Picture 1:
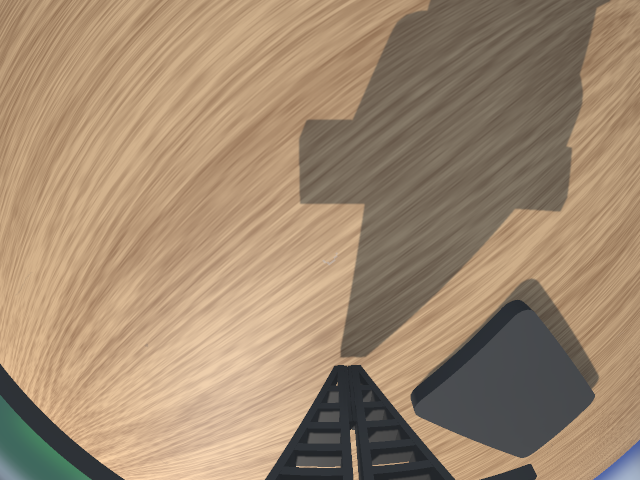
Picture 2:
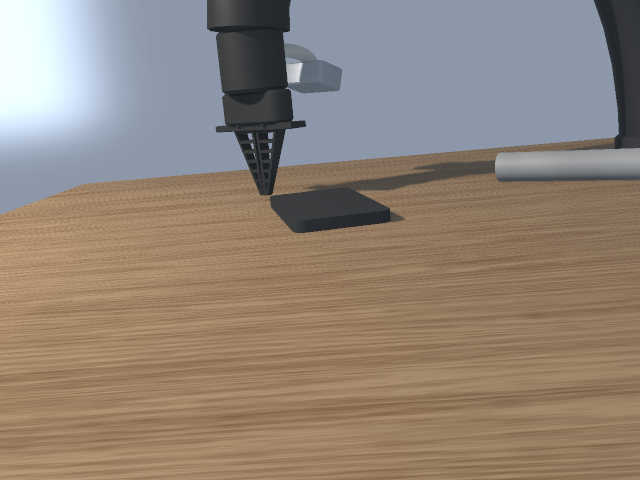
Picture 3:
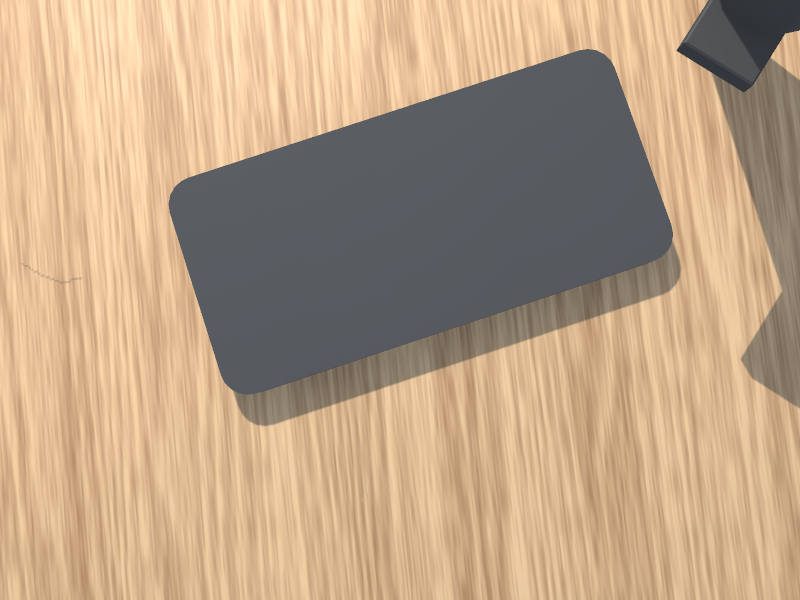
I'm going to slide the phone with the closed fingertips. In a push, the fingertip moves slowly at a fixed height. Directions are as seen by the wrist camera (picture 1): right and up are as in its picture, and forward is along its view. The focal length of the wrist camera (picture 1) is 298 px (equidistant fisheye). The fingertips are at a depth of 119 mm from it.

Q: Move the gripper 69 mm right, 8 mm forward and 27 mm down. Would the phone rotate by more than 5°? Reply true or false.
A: false
